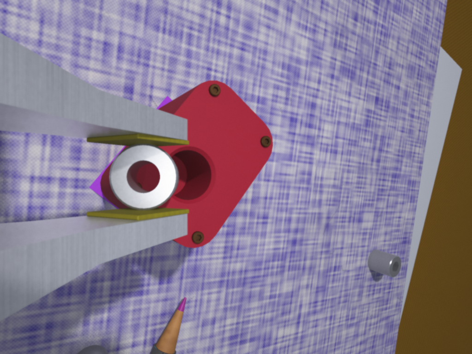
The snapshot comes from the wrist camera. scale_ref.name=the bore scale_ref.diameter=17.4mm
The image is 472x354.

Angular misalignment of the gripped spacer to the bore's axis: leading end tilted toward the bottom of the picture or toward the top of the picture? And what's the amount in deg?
down, 0.7 deg
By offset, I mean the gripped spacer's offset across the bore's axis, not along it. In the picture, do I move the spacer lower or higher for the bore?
Move it higher in the picture.
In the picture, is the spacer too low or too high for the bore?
It's too low in the picture.
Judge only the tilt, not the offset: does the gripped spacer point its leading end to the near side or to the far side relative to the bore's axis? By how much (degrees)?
far side, 20.1 deg
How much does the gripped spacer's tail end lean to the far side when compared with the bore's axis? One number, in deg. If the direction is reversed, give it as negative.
-20.1
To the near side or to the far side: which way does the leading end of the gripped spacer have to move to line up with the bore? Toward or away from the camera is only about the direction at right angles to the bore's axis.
far side
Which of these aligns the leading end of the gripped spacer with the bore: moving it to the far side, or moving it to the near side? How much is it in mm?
far side, 15.6 mm
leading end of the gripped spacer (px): (150, 177)
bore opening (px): (189, 175)
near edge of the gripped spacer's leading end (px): (121, 177)
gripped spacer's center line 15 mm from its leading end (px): (145, 176)
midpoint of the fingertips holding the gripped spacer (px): (164, 177)
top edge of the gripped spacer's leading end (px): (150, 149)
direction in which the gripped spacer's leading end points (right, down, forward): [-0.13, 0.01, 0.99]
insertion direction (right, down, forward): [-0.47, 0.00, 0.88]
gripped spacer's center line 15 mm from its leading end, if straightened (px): (165, 177)
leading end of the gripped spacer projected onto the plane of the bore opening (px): (144, 177)
